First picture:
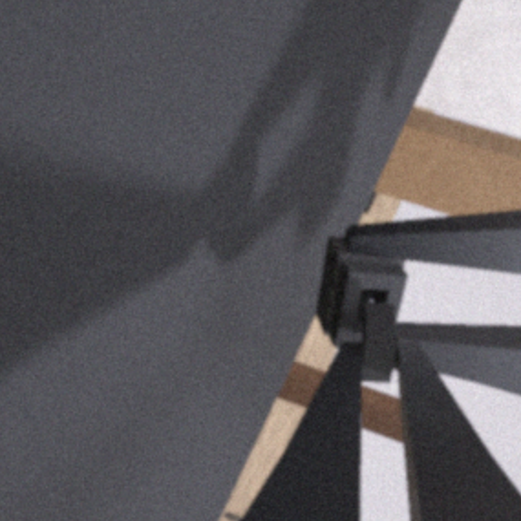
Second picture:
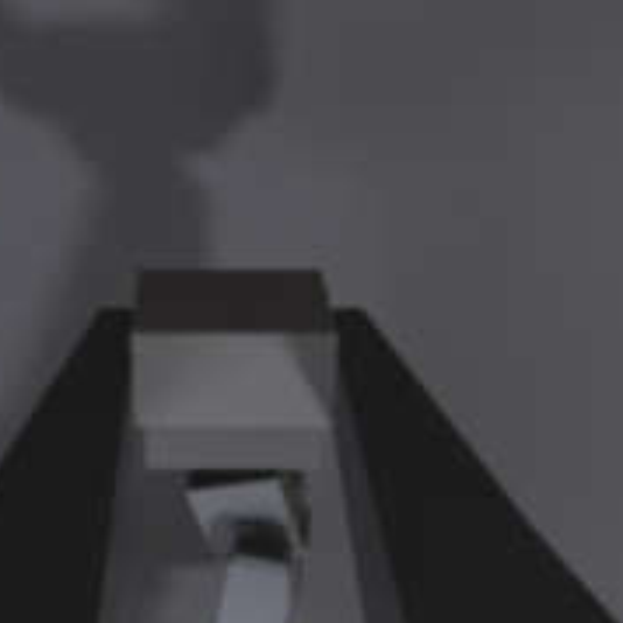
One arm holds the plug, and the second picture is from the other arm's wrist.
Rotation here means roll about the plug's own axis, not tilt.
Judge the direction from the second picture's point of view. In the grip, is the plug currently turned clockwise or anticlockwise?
anticlockwise
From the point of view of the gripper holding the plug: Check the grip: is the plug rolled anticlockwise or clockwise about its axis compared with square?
clockwise
